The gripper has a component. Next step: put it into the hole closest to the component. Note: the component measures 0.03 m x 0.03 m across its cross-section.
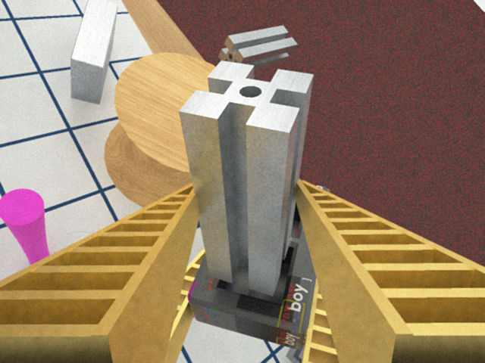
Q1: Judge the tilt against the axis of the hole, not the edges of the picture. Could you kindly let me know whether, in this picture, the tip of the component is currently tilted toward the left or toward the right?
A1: The tip is tilted toward the left.

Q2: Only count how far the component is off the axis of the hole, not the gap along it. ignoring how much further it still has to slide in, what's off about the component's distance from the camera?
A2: it's too close

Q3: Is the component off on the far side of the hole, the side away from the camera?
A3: No

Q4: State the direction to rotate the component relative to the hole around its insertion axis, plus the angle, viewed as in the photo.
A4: counterclockwise, 3.0°

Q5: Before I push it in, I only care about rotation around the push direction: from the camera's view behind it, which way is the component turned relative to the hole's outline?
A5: Clockwise

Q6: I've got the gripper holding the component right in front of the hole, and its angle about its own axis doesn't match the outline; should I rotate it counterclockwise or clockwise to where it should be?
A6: Rotate it 3.0° counterclockwise.

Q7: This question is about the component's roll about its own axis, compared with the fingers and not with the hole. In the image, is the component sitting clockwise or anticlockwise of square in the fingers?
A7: clockwise

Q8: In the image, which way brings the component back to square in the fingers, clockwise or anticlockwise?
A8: anticlockwise

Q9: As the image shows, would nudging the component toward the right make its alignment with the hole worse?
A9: No

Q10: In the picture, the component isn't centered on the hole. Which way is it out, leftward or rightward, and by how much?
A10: Leftward, 2.5 mm

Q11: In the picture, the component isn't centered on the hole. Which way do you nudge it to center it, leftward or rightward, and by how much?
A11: Rightward, 2.5 mm
